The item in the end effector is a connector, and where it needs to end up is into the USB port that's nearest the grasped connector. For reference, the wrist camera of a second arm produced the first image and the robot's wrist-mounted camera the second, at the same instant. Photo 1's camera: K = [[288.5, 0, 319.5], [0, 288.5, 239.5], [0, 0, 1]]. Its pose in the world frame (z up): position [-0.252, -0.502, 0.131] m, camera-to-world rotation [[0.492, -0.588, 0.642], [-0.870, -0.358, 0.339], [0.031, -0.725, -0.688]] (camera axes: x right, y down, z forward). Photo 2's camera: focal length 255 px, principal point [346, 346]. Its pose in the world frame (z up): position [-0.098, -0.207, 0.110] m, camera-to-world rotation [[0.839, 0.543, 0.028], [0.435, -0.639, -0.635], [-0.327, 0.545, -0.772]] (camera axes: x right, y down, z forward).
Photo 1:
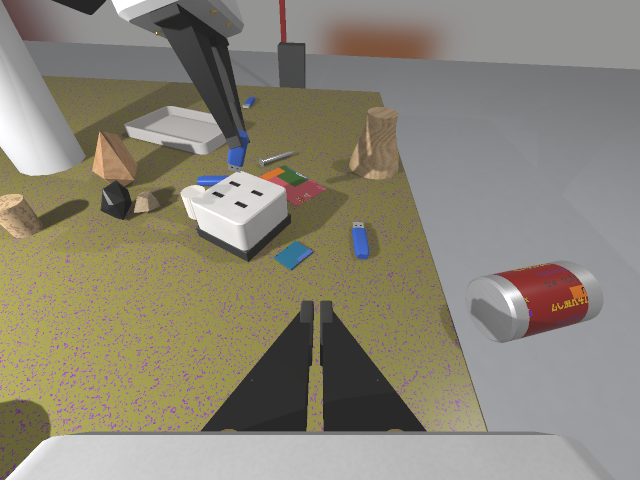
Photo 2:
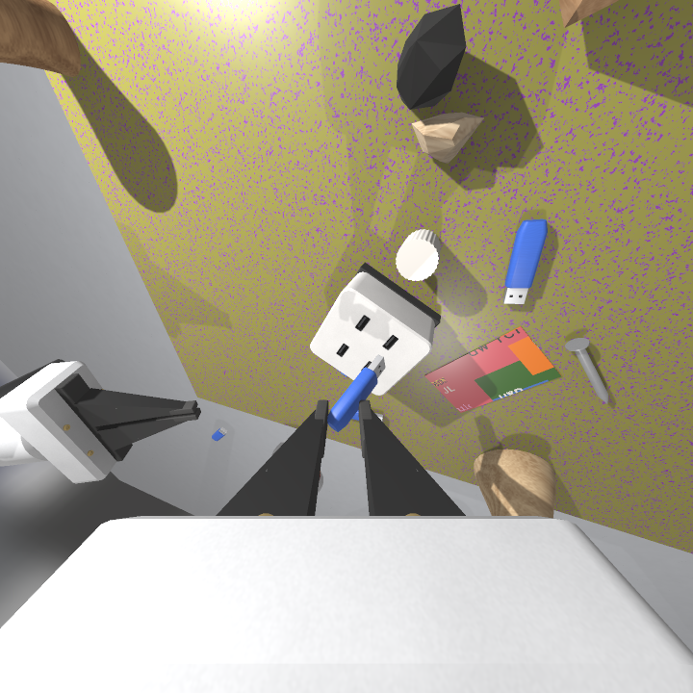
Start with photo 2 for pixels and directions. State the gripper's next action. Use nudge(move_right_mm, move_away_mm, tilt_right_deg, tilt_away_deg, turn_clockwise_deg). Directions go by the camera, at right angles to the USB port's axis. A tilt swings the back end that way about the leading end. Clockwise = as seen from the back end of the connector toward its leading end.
nudge(1.0, -3.4, 15, -24, 32)
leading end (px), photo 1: [234, 169]
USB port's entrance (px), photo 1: [234, 183]
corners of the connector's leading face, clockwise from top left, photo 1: [228, 166], [241, 169], [240, 173], [227, 169]
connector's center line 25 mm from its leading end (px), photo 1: [237, 153]
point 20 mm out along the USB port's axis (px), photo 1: [231, 166]
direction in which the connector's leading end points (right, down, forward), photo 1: [-0.35, 0.39, 0.85]
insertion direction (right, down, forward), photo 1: [-0.03, 0.73, 0.69]
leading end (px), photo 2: [382, 361]
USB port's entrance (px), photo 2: [390, 342]
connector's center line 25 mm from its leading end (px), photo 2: [359, 391]
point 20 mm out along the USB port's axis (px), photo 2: [384, 359]
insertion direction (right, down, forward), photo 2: [0.33, -0.54, 0.77]
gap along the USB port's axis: 0.018 m
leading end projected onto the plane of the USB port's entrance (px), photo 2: [387, 345]
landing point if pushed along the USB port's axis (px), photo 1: [237, 184]
